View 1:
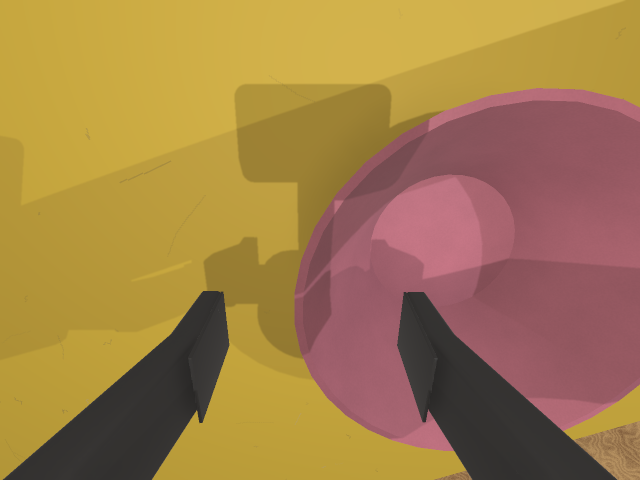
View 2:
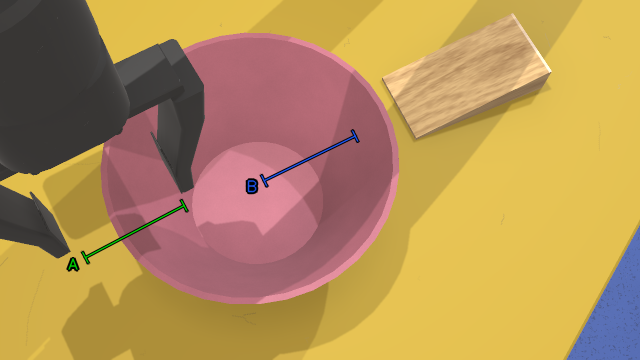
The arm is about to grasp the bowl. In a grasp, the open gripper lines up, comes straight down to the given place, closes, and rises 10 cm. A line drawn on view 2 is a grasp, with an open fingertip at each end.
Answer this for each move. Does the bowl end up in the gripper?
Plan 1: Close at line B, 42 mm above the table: No.
